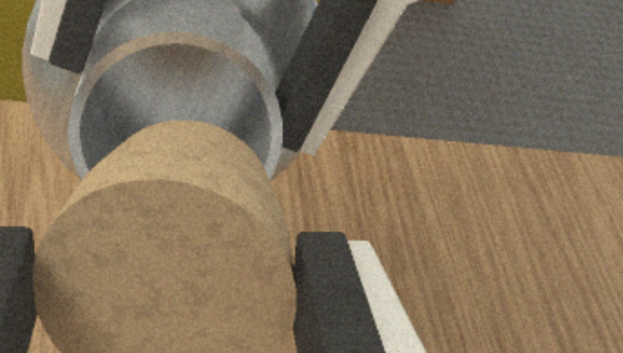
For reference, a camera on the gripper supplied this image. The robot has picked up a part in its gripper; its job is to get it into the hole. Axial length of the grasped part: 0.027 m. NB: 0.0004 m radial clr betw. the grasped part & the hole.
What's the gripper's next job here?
Tilt the part's rear end 6.6 deg right, pivoting on its leading end. Shift the part 1.8 mm left and 2.8 mm toward the camera. Then slide it straight in.
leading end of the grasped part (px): (186, 199)
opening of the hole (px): (175, 137)
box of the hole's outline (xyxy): [80, 43, 271, 222]
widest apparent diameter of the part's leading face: 170 px
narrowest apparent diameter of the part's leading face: 150 px
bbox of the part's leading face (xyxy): [103, 120, 272, 271]
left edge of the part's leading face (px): (102, 194)
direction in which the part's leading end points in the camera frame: [0.10, -0.50, 0.86]
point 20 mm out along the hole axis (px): (174, 189)
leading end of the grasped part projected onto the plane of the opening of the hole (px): (186, 153)
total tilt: 6.7 deg
